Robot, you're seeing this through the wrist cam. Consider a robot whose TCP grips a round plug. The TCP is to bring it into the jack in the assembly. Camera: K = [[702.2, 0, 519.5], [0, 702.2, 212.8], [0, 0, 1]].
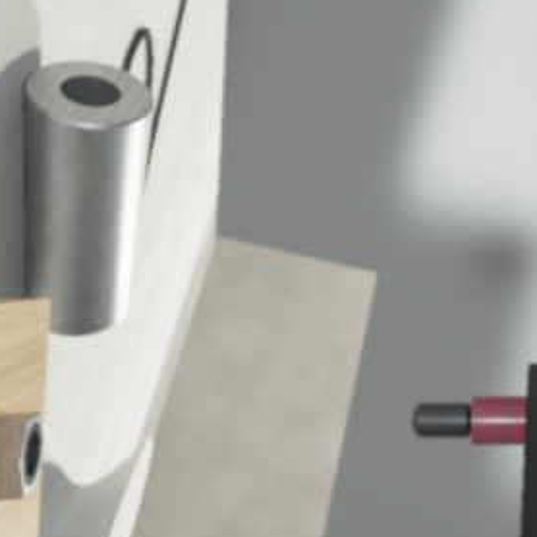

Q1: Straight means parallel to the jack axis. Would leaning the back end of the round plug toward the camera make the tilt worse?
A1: Yes

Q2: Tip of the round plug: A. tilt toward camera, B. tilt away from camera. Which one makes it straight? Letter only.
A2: A

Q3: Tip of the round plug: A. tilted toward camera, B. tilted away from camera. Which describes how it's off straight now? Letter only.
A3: B

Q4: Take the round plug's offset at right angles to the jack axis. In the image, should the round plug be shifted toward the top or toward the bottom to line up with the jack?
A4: Toward the bottom

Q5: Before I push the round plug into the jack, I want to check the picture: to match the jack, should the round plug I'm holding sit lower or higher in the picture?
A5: lower

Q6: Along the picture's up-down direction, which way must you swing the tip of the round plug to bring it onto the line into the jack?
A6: Downward

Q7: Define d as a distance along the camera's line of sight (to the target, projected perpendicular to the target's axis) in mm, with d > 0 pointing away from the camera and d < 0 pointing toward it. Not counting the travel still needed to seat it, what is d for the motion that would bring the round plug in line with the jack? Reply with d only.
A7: -5.0

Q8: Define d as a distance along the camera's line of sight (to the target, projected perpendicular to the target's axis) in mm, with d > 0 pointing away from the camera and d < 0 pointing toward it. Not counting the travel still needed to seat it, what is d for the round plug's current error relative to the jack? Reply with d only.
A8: 5.0

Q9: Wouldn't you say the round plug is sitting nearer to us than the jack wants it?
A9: No
